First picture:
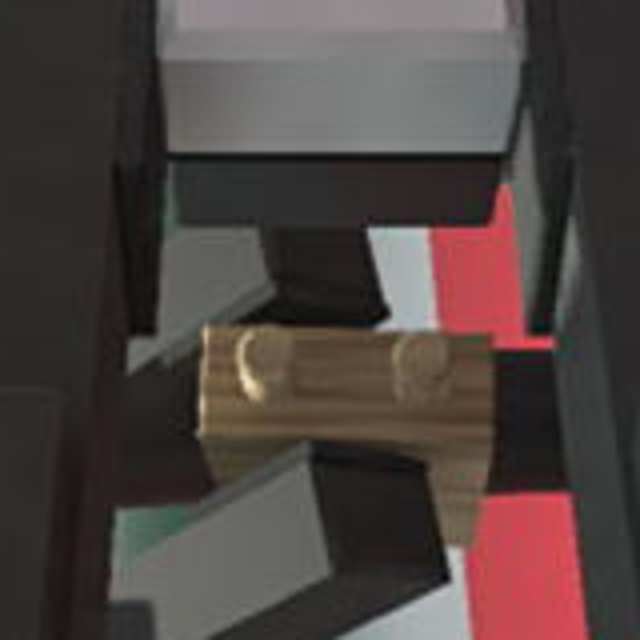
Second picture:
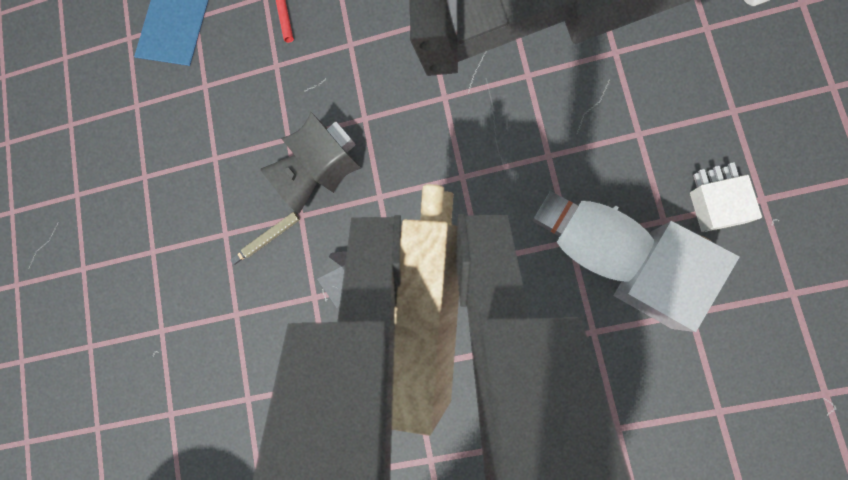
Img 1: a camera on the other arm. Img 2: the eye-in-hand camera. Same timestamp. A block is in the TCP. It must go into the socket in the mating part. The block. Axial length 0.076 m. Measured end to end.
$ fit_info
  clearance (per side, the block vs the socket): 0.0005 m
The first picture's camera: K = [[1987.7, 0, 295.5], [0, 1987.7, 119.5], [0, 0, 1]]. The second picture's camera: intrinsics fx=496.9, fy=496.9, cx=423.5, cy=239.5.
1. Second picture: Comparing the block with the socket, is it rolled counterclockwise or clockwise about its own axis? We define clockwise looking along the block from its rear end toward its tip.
Counterclockwise
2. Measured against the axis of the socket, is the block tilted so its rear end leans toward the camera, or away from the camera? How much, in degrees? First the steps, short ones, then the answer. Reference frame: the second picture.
If it were straight, the block would be seen about 80° from end-on
It's seen about 83° from end-on
Its rear end leans 83 - 80 = 3° away from the camera, so its tip points toward the camera
Answer: Away, 3°
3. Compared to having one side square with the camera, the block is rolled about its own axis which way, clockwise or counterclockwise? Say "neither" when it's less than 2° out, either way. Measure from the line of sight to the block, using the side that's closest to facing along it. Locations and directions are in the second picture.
Counterclockwise
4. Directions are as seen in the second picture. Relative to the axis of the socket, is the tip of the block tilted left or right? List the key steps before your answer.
Tip at (439, 189)
50 mm back along its center line: (428, 336)
If it were straight, that would be at (442, 338)
The difference has a component of 14.3 px left
At about 2.99 px/mm, that's 14.3 / 2.99 = 4.8 mm
Its rear end leans asin(4.8 / 50) = 6° that way, so its tip points right
Answer: Right
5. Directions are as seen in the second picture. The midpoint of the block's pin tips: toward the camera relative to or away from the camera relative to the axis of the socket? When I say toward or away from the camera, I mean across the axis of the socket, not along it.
Away
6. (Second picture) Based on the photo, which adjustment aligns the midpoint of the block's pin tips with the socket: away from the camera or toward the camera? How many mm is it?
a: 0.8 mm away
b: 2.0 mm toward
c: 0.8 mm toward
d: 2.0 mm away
b
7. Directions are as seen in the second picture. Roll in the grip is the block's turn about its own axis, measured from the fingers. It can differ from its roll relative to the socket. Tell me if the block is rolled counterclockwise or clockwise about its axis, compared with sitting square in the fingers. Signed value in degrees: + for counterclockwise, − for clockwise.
14
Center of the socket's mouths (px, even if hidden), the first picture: (334, 171)
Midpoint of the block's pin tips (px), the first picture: (345, 354)
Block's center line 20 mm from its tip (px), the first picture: (348, 400)
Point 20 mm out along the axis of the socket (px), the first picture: (330, 261)
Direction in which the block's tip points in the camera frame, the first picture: [-0.04, -0.39, -0.92]
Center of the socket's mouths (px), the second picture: (435, 57)
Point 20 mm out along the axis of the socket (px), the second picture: (437, 114)
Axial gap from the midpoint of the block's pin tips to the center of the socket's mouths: 45.1 mm
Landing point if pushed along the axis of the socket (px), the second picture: (436, 60)
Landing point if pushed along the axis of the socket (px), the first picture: (355, 170)
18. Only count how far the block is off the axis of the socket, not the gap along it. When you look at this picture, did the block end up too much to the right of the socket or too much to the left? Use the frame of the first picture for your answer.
right
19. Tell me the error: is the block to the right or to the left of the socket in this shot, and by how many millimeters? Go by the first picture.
To the right, 2.0 millimeters
